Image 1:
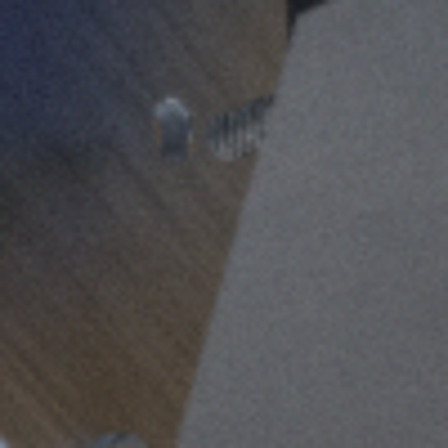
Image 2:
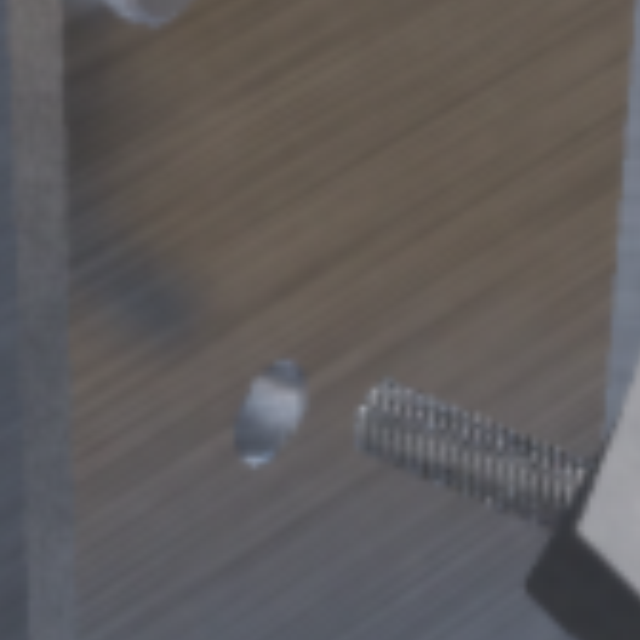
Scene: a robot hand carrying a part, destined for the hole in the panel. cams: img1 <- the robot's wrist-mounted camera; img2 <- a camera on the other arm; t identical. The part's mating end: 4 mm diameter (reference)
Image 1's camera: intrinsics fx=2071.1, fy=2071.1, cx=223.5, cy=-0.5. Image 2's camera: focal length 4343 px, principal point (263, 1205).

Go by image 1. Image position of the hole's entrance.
(173, 130)
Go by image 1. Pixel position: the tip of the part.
(222, 139)
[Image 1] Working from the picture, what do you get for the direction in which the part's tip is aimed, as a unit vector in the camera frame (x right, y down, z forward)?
[-0.72, 0.34, 0.61]
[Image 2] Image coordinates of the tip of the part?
(373, 414)
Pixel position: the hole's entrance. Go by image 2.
(270, 412)
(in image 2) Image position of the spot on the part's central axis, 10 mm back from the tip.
(545, 486)
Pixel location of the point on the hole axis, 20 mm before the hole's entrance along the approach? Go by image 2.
(577, 565)
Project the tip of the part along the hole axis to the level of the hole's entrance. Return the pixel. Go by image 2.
(274, 365)
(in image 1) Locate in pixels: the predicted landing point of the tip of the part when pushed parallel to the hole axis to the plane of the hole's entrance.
(161, 151)
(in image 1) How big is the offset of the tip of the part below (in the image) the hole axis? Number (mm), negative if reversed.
1.6
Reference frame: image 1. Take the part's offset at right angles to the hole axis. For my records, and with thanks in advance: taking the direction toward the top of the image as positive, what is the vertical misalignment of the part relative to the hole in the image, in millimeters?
-1.6 mm
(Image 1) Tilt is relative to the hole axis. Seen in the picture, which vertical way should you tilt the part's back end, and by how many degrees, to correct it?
Down, 8°
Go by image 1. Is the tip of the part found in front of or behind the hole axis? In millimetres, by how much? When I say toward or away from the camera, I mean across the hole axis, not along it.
2.2 mm in front
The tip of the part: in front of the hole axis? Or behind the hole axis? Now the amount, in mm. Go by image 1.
2.2 mm in front
